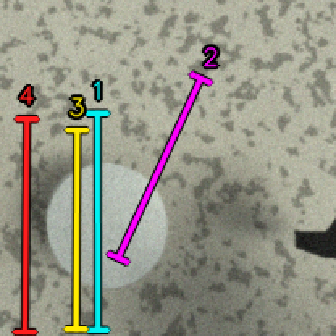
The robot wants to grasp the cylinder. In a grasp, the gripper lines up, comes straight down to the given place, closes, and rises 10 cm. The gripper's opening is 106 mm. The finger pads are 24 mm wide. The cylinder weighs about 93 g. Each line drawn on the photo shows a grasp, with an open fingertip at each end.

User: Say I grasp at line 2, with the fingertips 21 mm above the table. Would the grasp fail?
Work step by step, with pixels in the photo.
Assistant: Open fingertips: (118, 258) and (200, 78)
Way in: a finger hits the cylinder at (124, 285).
Answer: Yes
